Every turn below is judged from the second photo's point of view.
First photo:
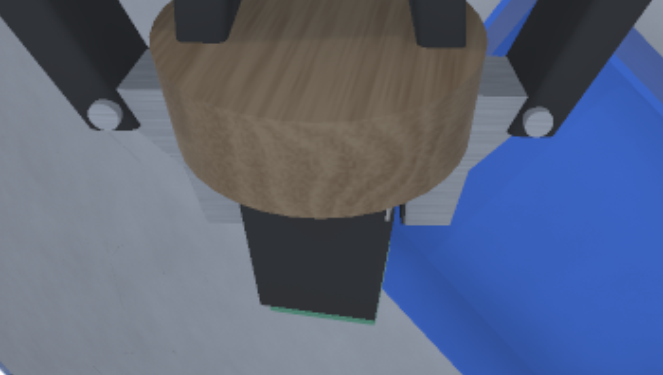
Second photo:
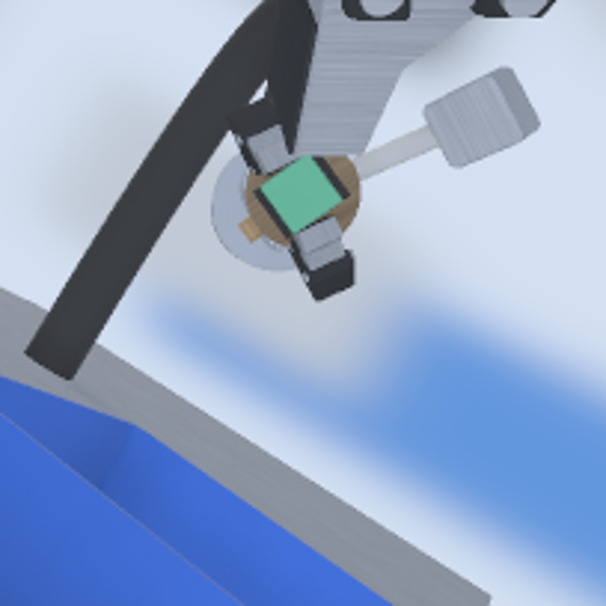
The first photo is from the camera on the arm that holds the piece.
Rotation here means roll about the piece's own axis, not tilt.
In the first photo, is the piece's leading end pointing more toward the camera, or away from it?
away
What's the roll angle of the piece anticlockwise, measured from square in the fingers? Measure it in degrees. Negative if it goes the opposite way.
9.7
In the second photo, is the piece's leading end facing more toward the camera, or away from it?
toward
